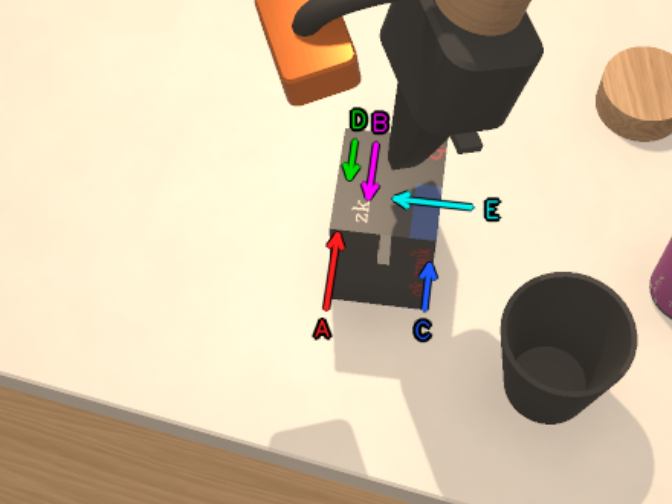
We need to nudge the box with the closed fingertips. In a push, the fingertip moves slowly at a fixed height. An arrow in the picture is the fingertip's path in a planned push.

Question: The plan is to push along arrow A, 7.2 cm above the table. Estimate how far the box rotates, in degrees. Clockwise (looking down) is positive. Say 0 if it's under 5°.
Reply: 20
